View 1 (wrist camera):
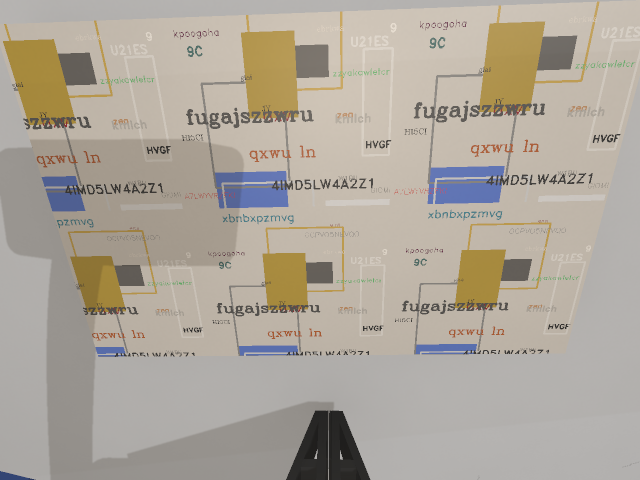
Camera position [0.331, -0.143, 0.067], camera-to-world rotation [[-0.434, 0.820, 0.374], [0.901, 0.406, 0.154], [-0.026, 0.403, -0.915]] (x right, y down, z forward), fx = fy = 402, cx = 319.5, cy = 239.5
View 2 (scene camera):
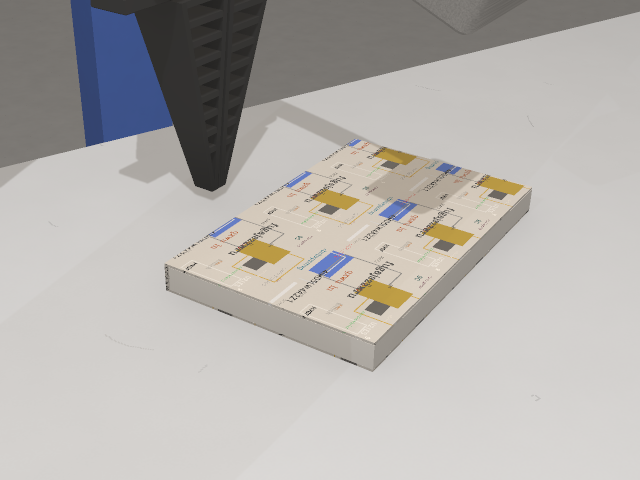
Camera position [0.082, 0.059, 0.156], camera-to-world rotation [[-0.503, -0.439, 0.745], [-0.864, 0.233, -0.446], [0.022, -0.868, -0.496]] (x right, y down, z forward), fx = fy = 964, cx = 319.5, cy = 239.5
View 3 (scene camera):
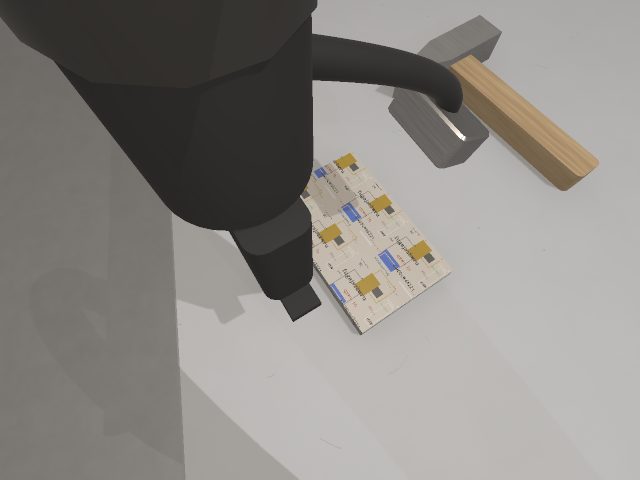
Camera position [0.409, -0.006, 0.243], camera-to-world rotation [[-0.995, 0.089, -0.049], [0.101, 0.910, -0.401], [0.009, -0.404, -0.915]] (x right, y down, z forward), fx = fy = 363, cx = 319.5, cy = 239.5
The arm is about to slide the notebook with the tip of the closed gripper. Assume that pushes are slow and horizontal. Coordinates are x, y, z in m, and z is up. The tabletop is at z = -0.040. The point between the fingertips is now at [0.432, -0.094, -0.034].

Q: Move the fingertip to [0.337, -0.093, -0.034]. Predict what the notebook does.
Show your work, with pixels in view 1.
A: The push goes from [328, 421] to [499, 177].
In view 1, it goes mostly up.
The center of mass is at [323, 206].
The push's line passes right of the center of mass.
Pushing up, right of the center of mass, turns it counterclockwise.
Answer: It slides, and turns counterclockwise by about 35° (seen from above).
